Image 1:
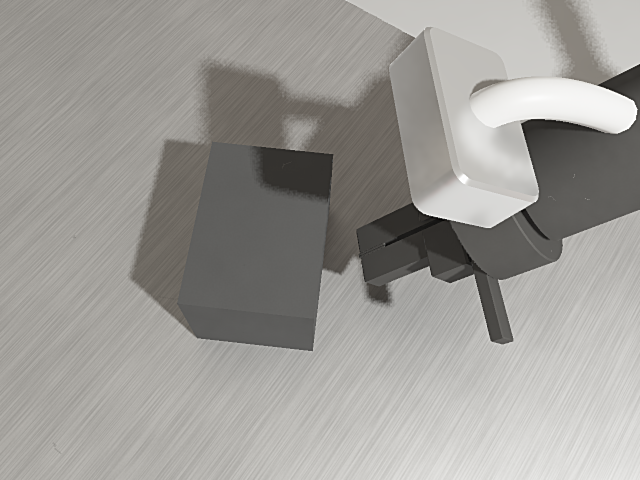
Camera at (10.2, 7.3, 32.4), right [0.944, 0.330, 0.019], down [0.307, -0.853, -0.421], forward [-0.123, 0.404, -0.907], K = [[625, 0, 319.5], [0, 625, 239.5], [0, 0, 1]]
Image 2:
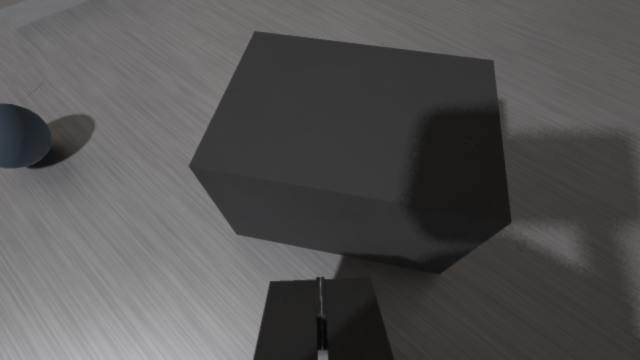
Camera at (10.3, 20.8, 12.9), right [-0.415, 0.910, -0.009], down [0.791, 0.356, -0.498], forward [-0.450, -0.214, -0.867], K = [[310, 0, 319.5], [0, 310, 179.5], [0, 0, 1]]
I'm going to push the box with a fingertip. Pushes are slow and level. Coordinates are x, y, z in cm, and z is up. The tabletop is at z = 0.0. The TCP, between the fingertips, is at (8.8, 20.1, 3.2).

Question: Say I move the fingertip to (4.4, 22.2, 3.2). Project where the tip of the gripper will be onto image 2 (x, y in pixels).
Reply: (428, 198)

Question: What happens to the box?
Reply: It slides, and turns counterclockwise by about 25° (seen from above).

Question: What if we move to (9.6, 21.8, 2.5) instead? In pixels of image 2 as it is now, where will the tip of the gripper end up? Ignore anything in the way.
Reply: (364, 346)

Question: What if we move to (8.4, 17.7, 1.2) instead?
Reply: (268, 265)

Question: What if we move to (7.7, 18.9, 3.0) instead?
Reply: (304, 245)

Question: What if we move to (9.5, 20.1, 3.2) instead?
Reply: (310, 316)
